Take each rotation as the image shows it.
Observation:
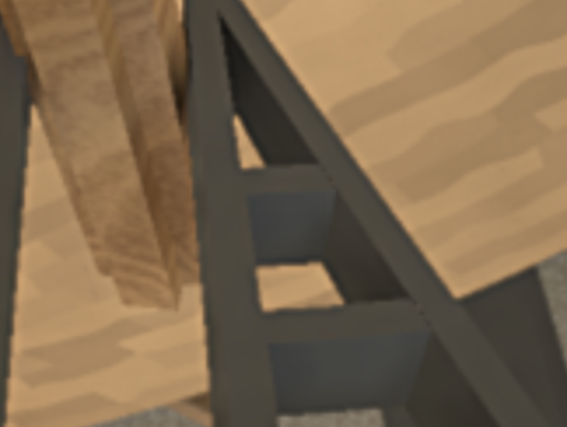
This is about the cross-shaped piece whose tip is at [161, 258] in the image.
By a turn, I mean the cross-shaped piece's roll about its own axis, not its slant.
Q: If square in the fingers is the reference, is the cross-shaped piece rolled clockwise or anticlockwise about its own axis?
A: Clockwise

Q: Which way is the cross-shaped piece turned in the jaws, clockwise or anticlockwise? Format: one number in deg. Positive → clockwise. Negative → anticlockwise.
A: 13
